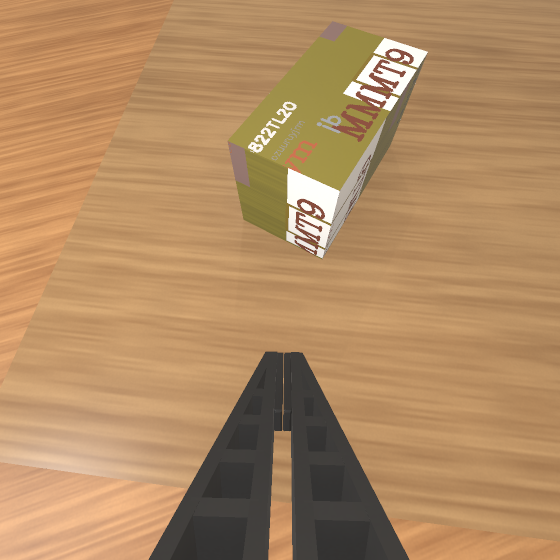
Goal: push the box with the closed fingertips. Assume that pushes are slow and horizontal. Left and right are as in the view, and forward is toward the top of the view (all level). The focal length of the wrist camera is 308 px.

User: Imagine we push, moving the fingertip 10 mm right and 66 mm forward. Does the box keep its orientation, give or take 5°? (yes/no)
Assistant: yes

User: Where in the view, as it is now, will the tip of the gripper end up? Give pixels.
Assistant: [306, 206]
